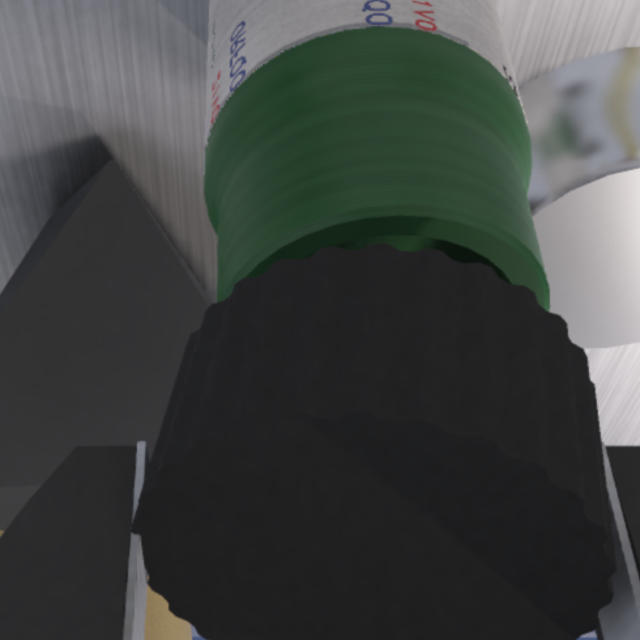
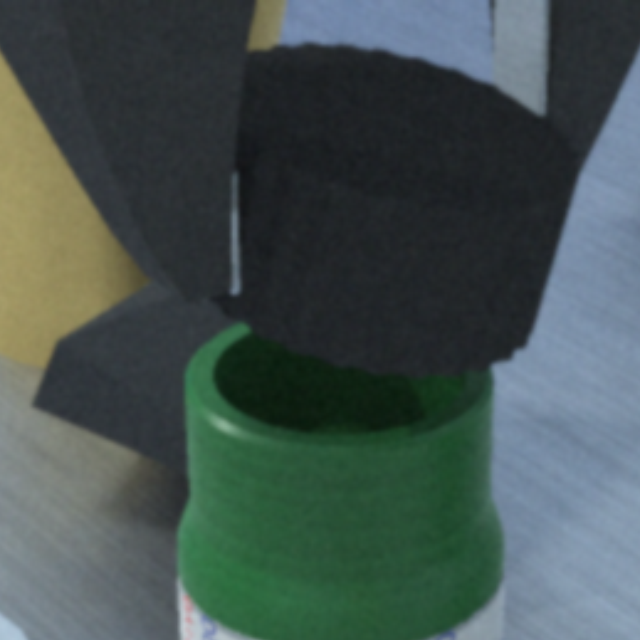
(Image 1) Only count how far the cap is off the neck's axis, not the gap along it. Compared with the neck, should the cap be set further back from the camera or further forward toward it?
Further back

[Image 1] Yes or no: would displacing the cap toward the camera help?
No

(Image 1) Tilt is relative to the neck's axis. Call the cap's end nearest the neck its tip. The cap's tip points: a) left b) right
b

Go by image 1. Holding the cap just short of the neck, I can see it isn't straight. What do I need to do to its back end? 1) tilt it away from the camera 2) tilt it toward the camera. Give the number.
1

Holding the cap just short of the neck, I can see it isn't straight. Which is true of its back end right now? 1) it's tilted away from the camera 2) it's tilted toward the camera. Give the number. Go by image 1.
2

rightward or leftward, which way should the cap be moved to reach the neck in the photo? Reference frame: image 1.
rightward

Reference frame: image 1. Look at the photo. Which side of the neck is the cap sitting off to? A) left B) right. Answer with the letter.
A
